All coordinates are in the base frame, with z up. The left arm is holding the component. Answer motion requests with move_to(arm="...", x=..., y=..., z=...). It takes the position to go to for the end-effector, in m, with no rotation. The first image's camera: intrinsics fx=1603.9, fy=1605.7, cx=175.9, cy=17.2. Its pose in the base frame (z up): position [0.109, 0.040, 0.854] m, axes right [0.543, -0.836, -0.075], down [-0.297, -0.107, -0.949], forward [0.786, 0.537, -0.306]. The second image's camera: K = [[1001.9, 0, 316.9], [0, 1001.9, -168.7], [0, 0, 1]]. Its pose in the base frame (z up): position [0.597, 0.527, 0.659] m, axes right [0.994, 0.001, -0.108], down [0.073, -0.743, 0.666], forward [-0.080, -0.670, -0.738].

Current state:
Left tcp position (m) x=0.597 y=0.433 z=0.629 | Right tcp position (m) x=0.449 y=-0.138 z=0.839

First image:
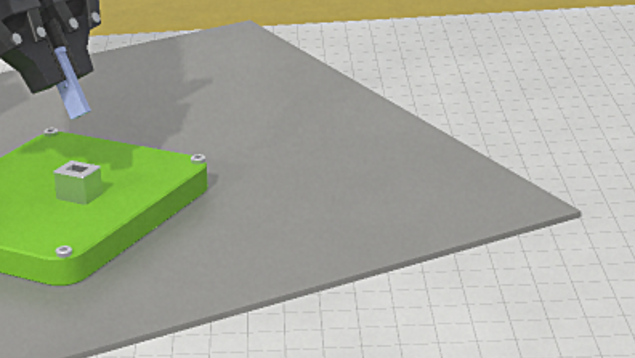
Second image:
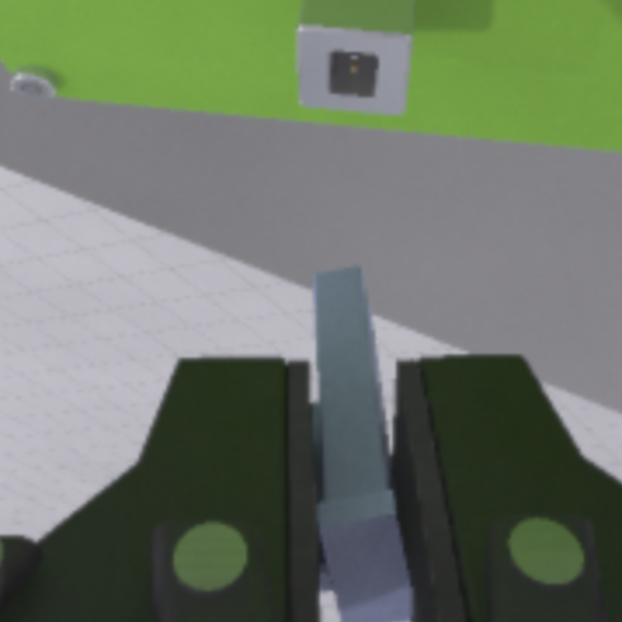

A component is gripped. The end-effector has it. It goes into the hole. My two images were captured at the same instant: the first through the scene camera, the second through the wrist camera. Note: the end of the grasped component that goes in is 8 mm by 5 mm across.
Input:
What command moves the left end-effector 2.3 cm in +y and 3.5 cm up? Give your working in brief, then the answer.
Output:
Now at x=0.597 y=0.433 z=0.629
Move by x=0.000 y=0.023 z=0.035
x: 0.597 + 0.000 = 0.597
y: 0.433 + 0.023 = 0.456
z: 0.629 + 0.035 = 0.664
=> move_to(arm="left", x=0.597, y=0.456, z=0.664)

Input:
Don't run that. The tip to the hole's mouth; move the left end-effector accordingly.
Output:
move_to(arm="left", x=0.596, y=0.437, z=0.605)
